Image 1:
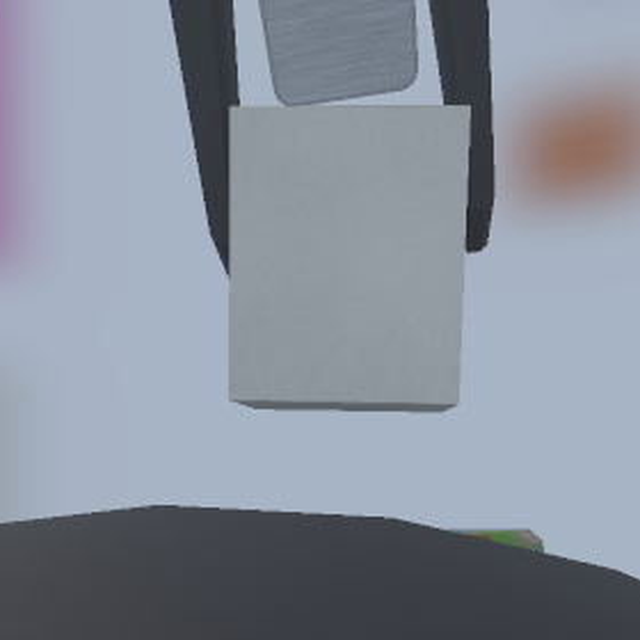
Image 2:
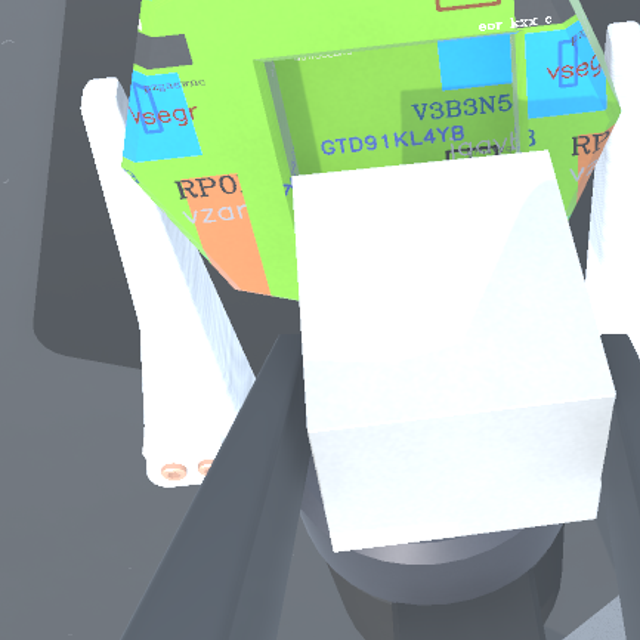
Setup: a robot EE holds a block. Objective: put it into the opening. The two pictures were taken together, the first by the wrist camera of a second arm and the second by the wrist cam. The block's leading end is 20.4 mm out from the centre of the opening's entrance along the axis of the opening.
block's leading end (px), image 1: (346, 407)
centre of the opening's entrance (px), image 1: (336, 535)
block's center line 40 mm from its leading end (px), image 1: (351, 143)
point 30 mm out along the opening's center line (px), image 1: (330, 350)
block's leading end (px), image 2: (425, 234)
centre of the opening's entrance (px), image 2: (401, 137)
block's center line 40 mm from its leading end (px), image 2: (464, 476)
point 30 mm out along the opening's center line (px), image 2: (410, 270)
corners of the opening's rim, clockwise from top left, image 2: (263, 66), (515, 38), (523, 200), (301, 224)
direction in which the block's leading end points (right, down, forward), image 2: [-0.14, -0.78, 0.61]
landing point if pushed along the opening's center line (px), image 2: (417, 147)
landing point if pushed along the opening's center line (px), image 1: (350, 534)
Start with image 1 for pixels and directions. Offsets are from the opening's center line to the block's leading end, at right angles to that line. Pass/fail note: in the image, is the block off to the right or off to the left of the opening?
Off to the right
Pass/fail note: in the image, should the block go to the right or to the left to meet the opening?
To the left
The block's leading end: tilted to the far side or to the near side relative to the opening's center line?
far side
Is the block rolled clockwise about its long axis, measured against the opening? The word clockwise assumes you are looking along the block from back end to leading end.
yes
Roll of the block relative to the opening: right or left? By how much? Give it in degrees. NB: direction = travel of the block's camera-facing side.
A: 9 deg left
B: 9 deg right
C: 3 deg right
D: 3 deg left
D
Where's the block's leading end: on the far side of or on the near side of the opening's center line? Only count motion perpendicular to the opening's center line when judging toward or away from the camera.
near side
